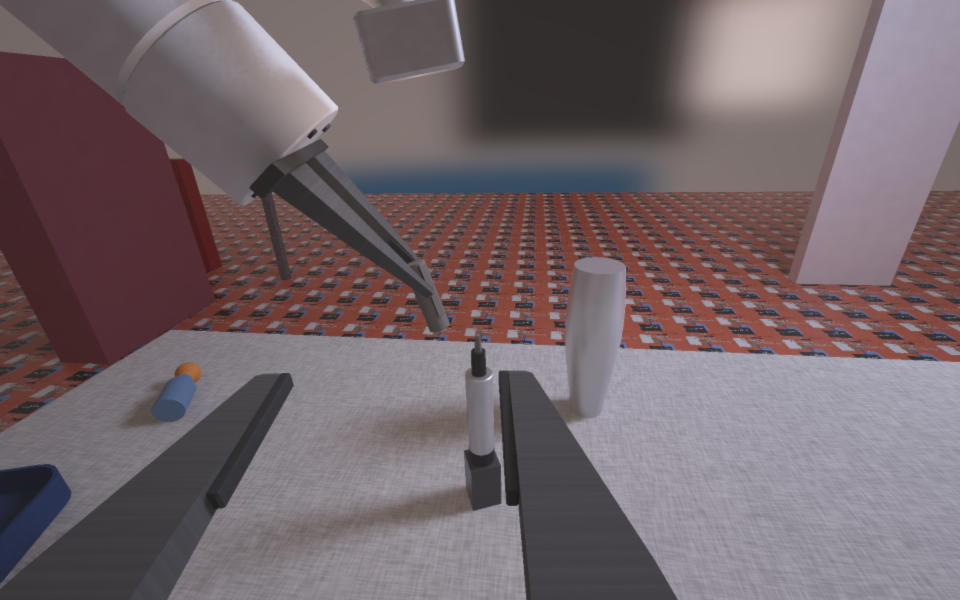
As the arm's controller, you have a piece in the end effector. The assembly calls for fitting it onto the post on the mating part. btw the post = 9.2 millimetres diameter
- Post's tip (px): (477, 335)
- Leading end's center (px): (439, 327)
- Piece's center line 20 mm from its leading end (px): (427, 296)
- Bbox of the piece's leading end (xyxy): [429, 322, 449, 332]
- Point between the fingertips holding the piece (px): (430, 285)
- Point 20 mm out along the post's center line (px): (476, 303)
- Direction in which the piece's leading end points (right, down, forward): [0.33, 0.90, 0.29]
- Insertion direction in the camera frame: [0.03, 0.91, 0.42]
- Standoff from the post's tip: 3 mm
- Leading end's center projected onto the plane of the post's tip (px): (440, 332)
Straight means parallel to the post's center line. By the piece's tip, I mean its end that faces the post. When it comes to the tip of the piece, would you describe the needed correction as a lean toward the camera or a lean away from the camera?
Away
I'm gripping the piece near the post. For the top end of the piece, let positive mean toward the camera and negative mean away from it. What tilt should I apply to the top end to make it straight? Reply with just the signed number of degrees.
8
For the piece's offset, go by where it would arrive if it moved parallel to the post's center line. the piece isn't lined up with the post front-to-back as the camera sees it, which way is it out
back, away from the camera
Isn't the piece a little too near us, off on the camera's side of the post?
No
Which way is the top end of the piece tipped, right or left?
It's tipped left.
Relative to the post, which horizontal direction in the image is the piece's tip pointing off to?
Right
